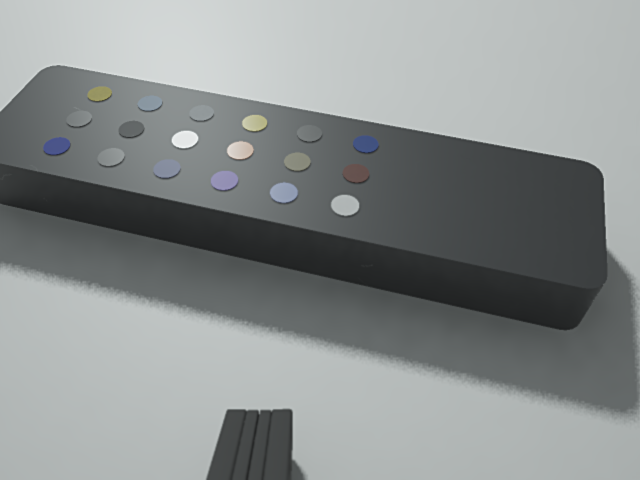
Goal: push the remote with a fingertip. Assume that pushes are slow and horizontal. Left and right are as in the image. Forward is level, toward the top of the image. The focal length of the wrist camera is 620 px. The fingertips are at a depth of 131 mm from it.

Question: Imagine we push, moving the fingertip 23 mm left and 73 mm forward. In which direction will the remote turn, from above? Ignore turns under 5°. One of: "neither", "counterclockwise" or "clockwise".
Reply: clockwise

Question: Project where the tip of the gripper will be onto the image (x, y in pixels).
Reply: [195, 184]

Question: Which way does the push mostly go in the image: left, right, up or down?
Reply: up

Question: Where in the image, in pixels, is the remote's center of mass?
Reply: [283, 183]
